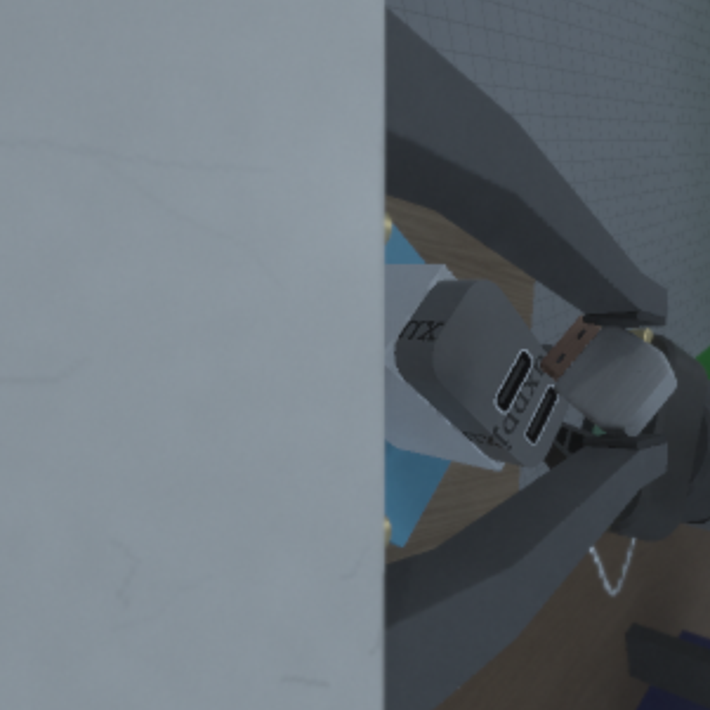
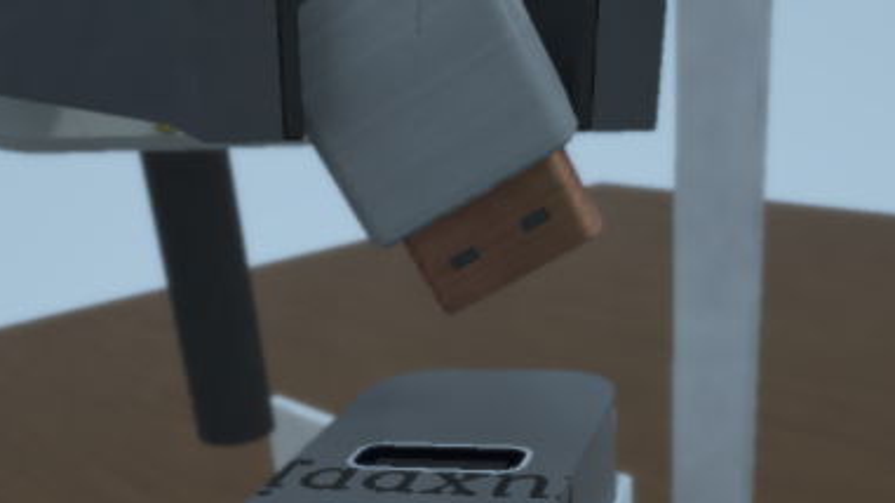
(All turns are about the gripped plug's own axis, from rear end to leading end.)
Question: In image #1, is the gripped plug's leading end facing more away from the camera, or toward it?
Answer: away
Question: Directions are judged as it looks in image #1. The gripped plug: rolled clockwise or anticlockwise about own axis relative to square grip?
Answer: clockwise
